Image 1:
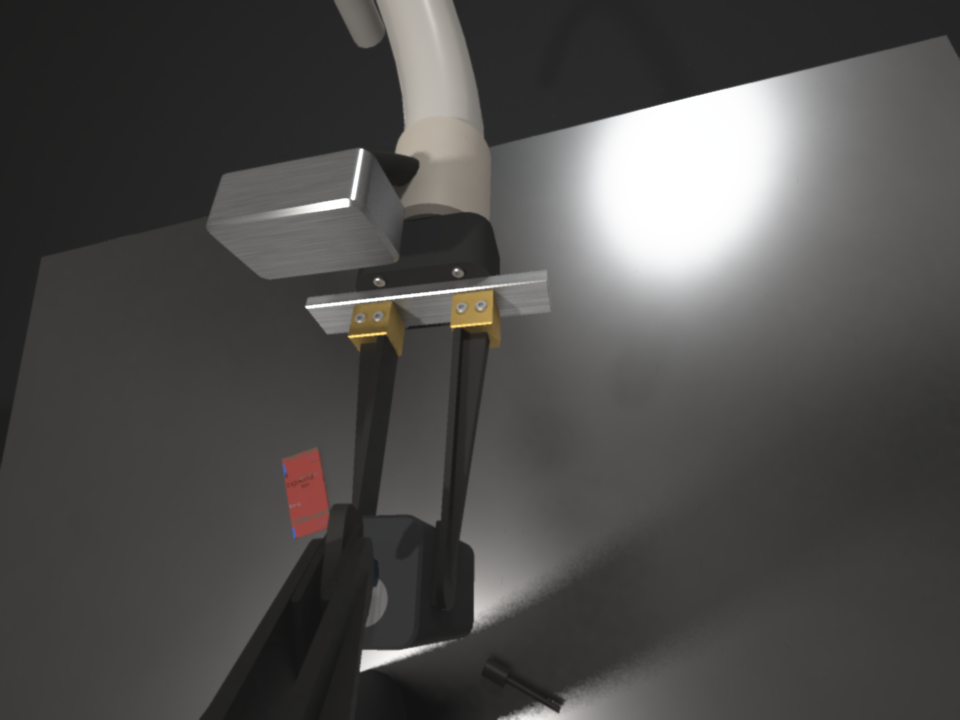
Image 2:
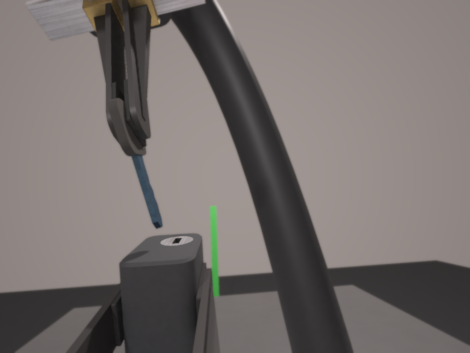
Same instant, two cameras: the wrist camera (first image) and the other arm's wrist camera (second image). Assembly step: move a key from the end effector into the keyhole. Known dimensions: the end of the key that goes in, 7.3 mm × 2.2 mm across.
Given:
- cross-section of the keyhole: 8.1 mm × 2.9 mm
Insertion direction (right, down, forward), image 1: [0.20, 0.44, 0.88]
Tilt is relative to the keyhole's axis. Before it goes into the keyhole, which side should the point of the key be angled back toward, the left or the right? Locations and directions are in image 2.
It should be angled back toward the left.
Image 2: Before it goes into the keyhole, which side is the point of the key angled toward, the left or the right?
It's angled toward the right.
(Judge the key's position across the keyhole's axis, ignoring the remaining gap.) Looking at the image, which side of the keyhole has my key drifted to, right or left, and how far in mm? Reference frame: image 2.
Left, 6 mm
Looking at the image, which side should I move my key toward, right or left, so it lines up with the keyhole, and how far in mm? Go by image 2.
Right, 6 mm
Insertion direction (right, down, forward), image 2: [0.05, 1.00, 0.03]
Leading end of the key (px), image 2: (159,227)
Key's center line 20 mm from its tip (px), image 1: (361,569)
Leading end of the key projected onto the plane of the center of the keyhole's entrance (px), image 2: (160,245)
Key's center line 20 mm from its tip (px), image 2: (144,178)
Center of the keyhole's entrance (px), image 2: (177,240)
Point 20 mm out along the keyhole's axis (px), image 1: (332,599)
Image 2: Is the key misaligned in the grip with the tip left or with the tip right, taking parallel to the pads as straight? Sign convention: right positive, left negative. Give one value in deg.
0
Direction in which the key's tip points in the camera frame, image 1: [-0.03, 0.46, 0.89]
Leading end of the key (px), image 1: (374,576)
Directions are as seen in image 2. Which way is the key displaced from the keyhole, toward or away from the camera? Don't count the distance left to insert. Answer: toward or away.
toward
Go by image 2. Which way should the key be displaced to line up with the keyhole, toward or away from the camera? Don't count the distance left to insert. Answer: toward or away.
away
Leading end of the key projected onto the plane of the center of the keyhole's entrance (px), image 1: (384,578)
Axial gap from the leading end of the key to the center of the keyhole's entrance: 7 mm
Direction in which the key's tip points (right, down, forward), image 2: [0.28, 0.96, 0.06]
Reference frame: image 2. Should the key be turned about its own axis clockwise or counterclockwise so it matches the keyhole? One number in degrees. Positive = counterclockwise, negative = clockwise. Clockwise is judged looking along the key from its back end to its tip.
-2
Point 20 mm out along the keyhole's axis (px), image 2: (174,192)
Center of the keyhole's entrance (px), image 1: (365,600)
